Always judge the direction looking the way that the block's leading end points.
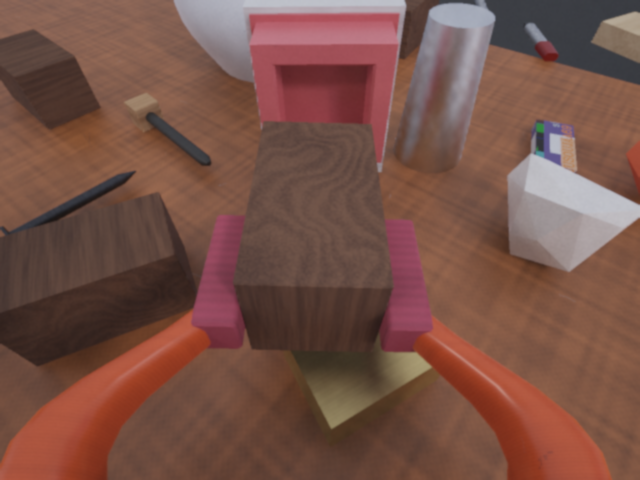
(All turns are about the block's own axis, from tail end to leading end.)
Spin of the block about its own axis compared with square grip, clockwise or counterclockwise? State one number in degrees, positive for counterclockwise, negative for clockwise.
0.0
